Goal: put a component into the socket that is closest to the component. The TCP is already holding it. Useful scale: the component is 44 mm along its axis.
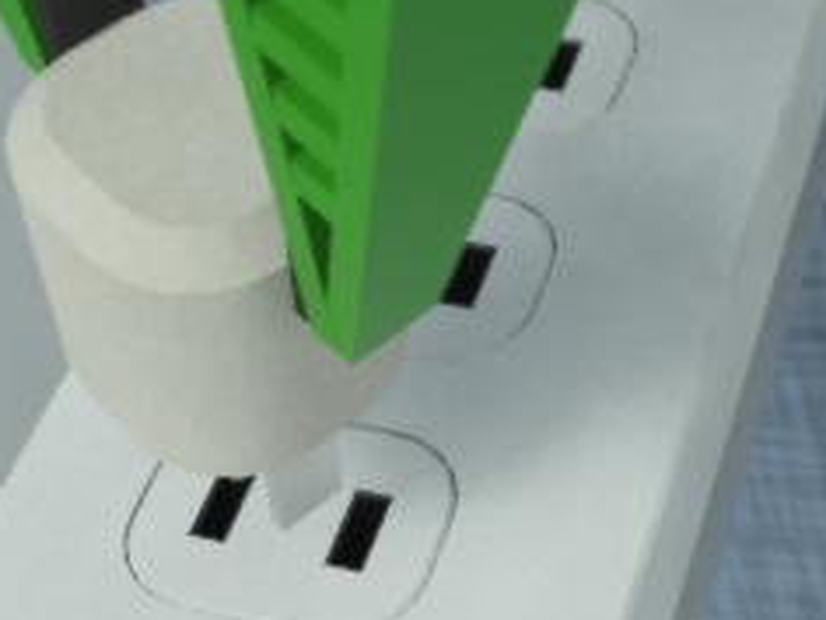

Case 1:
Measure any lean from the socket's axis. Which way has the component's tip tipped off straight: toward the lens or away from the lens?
Away from the lens, by 7°.
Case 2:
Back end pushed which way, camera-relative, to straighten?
Away from the camera.
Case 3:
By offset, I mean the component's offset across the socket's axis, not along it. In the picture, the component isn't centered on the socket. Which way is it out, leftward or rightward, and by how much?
Leftward, 1.3 mm
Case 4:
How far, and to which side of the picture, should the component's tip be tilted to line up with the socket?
3° to the right
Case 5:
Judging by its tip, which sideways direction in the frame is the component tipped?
Left
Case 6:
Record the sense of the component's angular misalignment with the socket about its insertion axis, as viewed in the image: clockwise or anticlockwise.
clockwise
